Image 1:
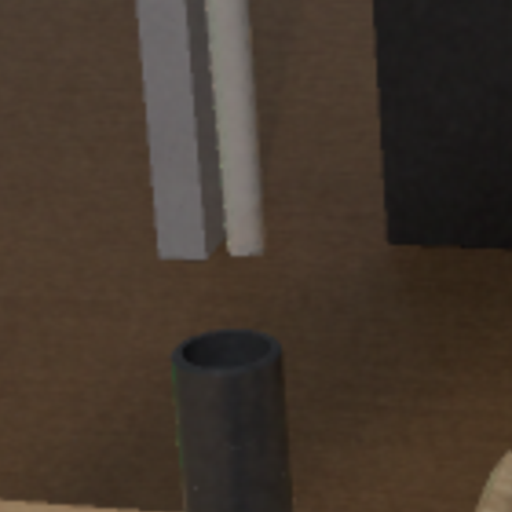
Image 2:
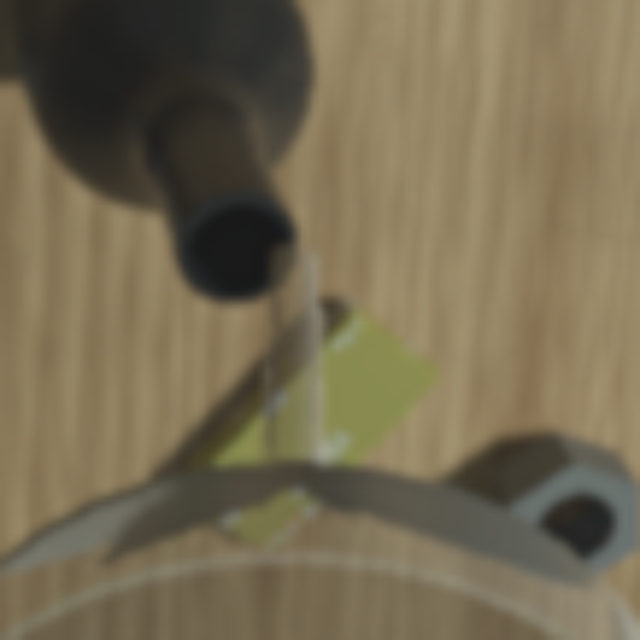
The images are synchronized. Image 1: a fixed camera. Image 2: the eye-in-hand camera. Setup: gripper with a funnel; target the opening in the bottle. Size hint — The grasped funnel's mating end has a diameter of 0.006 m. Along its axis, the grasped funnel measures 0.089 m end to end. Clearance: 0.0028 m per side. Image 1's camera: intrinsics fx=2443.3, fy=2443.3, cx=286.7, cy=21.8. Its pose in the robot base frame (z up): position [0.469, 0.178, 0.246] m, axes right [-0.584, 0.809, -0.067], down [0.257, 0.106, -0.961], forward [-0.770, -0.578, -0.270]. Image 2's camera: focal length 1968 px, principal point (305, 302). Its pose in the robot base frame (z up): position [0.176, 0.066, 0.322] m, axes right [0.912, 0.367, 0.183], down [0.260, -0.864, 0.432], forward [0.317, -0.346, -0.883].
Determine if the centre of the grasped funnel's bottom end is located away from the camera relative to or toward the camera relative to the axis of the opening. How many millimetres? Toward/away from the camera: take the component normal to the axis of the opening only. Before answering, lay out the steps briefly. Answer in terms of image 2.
Image 2: tip at (294, 263), opening at (238, 250)
Image 1: tip at (247, 252), opening at (226, 349)
Let g be the gap along the axis, d the offset away from image 2's camera, and s the offset to the right in image 2
s ≈ 5.2 mm
In image 2 it looks 3.5 mm out along the axis: 0.44 g + 0.9 d - 0.02 s = 3.5
In image 1 it looks 12.1 mm out along the axis: 0.92 g - 0.02 d - 0.39 s = 12.1
Solving: g = 15.3 mm, d = -3.5 mm
Final answer: toward, 3.5 mm
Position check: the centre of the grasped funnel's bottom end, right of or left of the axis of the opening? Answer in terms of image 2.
right
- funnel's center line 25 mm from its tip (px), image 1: (231, 57)
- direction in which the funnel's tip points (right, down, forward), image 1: [0.08, 0.99, 0.08]
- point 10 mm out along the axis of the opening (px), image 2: (252, 286)
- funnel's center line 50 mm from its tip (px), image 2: (292, 539)
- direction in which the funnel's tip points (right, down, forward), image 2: [0.00, -0.49, 0.87]
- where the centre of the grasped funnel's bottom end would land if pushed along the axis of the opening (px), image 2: (270, 208)
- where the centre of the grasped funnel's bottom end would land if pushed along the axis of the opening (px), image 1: (255, 362)
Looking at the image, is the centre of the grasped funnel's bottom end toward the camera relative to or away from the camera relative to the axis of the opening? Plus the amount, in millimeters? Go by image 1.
toward, 5.0 mm
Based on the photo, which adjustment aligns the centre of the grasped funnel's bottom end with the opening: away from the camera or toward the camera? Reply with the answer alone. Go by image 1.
away
